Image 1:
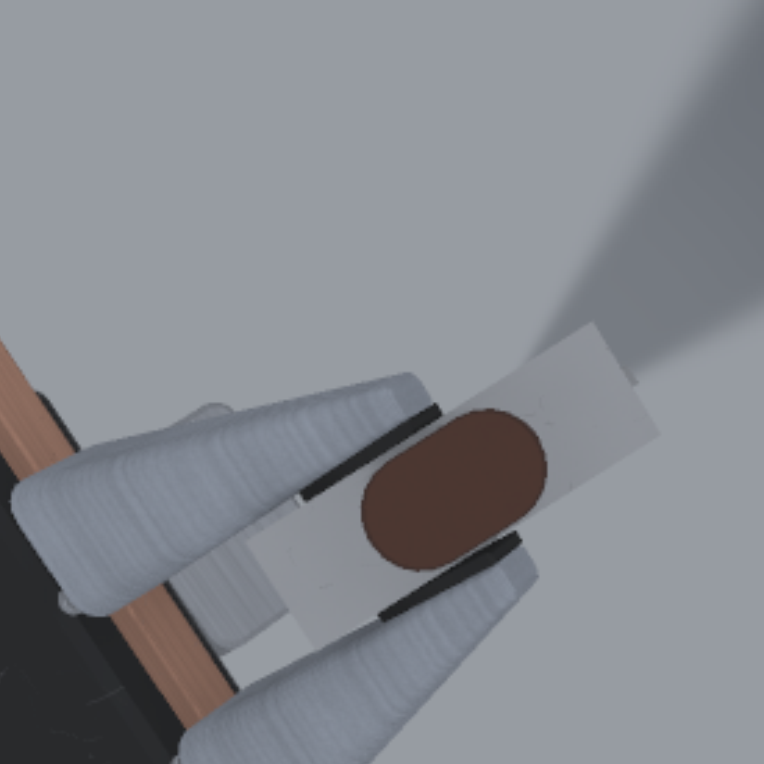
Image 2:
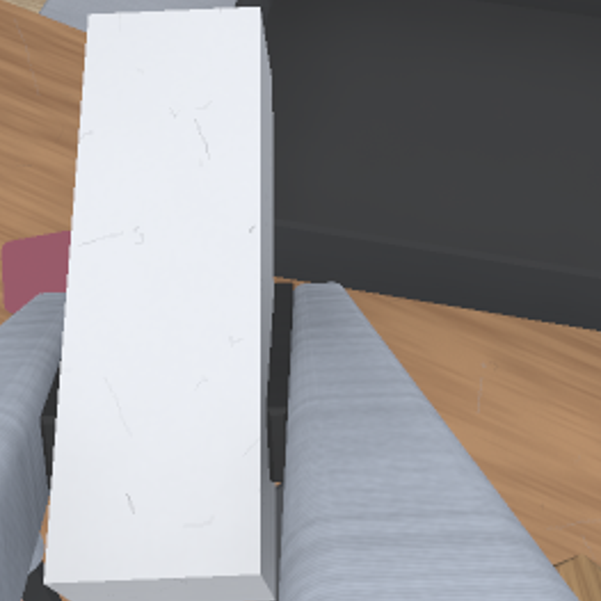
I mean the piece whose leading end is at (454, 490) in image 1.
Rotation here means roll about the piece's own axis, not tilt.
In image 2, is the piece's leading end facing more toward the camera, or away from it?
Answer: away
